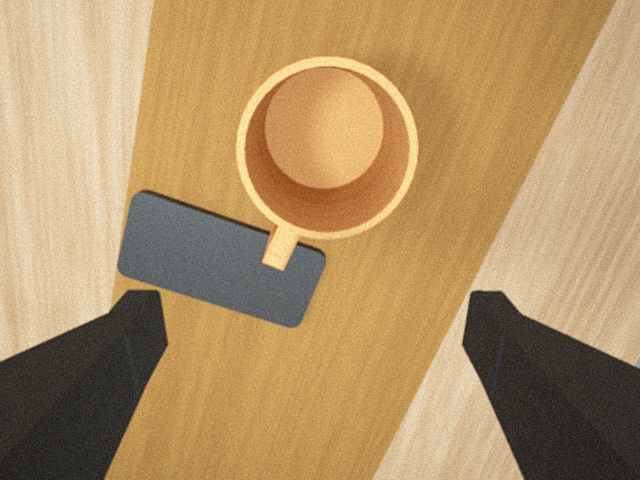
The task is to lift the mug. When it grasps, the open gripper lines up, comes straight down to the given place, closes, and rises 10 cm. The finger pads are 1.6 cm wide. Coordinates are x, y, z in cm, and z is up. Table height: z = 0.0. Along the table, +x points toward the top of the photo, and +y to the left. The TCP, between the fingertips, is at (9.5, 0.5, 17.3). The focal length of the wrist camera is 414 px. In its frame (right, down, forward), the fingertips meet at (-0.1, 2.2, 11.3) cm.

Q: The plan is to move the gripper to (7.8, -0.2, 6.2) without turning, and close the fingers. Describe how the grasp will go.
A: It's held firmly, and lifts cleanly.

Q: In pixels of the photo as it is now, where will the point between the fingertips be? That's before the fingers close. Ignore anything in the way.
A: (328, 230)

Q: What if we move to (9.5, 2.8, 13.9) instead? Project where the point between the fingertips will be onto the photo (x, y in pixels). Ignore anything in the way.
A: (250, 265)

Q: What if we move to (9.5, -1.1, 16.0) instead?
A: (366, 294)
